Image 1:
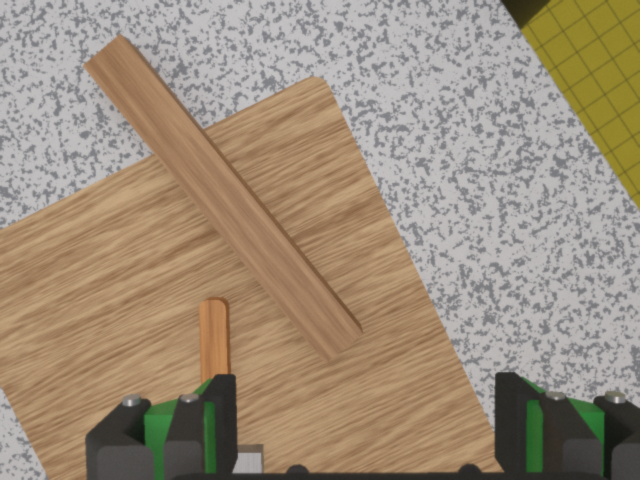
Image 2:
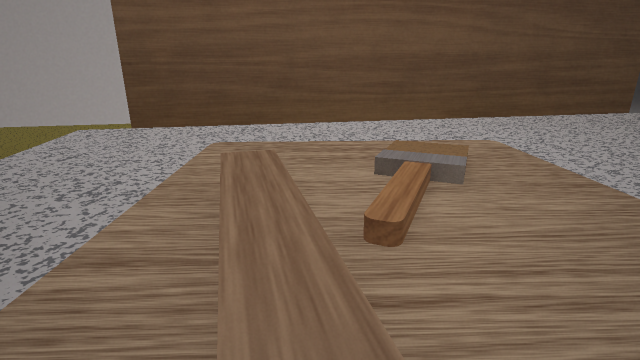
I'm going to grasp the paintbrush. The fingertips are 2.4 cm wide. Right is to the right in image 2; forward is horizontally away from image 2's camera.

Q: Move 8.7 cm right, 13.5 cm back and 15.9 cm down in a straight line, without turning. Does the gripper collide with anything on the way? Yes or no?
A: No
